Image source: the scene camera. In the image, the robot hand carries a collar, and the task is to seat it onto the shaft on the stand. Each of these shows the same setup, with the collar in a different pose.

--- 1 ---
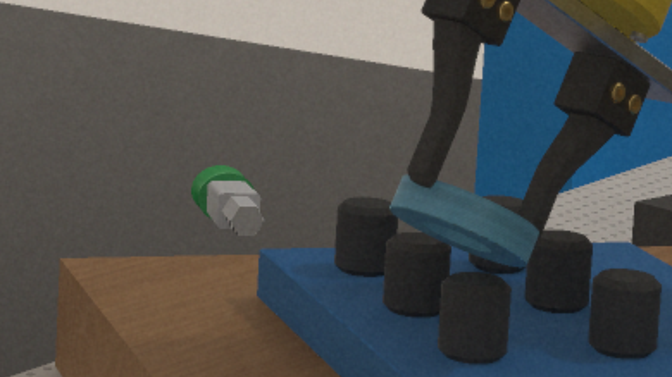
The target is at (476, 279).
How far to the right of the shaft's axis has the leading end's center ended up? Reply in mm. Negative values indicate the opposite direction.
-6.0
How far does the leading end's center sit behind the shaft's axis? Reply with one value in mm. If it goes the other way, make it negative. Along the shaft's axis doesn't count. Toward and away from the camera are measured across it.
-6.0
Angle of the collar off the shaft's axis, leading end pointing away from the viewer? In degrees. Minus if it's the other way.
-22
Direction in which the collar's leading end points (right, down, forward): [-0.40, 0.89, -0.20]

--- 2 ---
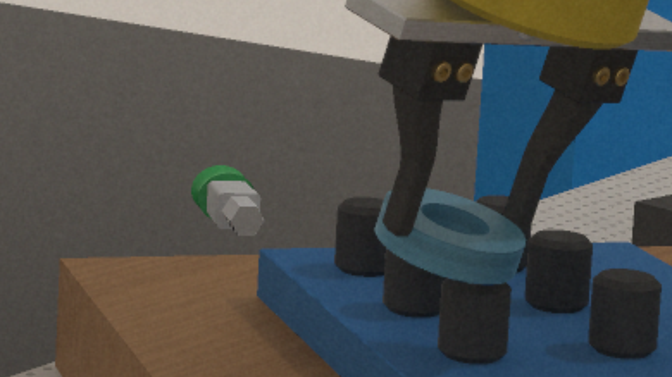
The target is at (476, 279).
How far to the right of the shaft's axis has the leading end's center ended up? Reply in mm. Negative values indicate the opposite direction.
-9.1
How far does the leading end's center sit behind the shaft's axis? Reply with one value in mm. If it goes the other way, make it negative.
-3.6
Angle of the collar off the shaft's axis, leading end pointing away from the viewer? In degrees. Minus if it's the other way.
6
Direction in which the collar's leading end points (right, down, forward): [-0.27, 0.93, 0.26]

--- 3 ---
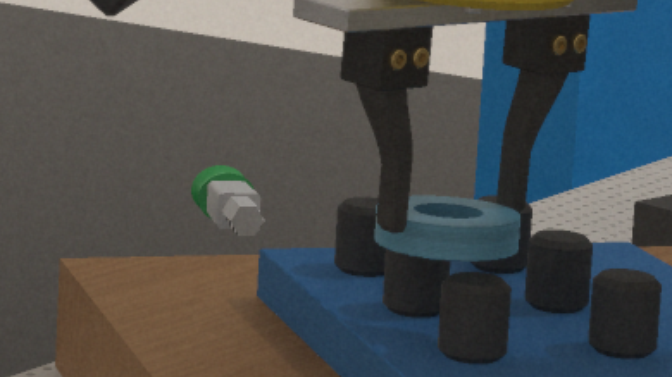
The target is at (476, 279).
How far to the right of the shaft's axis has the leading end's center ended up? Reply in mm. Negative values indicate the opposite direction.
-8.9
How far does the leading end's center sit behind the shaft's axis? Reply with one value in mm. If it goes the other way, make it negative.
10.0
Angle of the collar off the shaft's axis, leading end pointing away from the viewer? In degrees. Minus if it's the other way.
-1
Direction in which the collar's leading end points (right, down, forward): [-0.06, 0.99, 0.11]

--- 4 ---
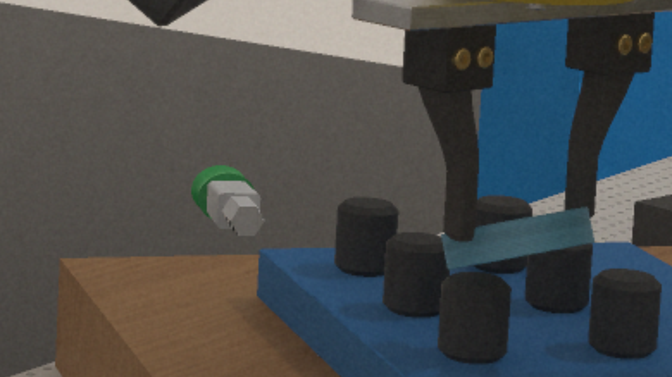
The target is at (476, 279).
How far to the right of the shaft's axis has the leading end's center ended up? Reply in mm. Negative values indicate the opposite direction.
11.4
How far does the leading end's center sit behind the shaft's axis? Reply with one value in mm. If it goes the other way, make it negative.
-10.0
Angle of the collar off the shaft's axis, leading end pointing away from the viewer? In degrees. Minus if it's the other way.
-14
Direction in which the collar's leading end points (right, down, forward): [0.18, 0.97, -0.14]

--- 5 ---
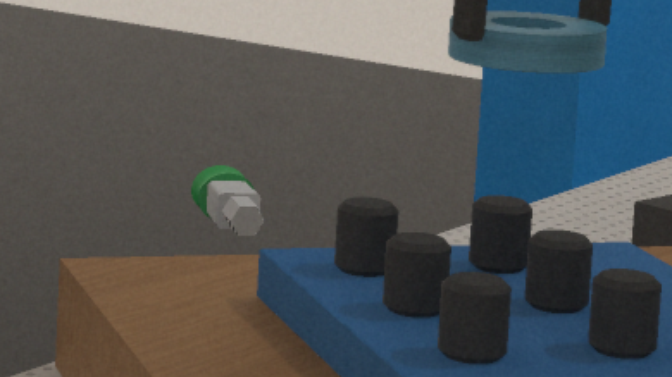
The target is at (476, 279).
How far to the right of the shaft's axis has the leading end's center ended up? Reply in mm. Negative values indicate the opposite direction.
8.8
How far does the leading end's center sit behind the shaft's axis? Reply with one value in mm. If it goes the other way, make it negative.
-29.5
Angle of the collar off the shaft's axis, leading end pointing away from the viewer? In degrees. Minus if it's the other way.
0
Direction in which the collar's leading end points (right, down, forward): [-0.05, 0.99, 0.13]
